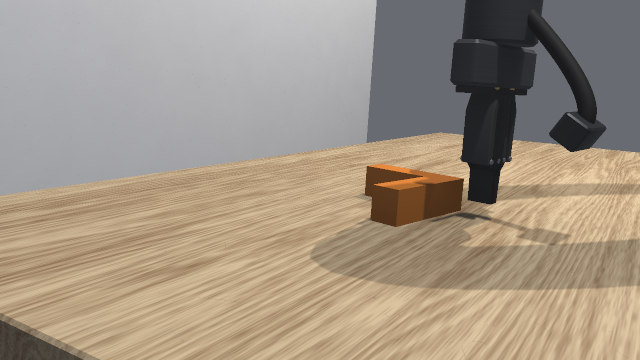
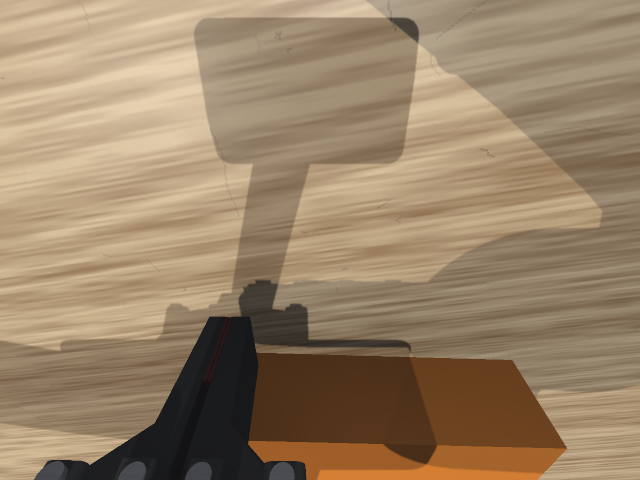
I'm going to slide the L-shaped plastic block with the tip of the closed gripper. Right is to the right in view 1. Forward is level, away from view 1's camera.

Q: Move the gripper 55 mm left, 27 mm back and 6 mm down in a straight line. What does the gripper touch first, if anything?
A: The L-shaped plastic block
